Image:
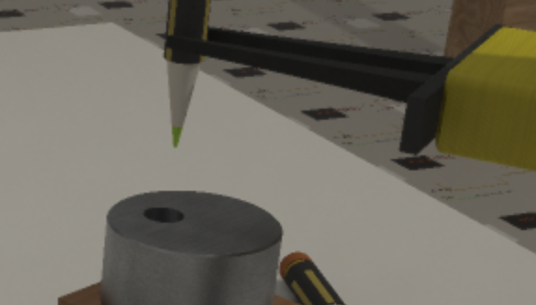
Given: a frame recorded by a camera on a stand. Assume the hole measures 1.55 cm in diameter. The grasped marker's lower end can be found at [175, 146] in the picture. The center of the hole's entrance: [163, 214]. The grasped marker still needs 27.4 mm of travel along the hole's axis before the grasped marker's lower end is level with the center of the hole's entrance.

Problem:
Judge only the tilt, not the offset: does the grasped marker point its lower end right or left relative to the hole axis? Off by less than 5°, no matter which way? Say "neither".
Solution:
neither
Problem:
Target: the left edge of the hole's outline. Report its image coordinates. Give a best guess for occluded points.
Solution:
[142, 213]
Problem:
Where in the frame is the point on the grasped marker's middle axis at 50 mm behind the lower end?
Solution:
[188, 13]
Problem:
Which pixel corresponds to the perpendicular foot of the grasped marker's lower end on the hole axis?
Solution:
[170, 145]
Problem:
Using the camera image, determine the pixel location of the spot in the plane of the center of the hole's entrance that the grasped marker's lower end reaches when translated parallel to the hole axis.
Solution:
[168, 215]
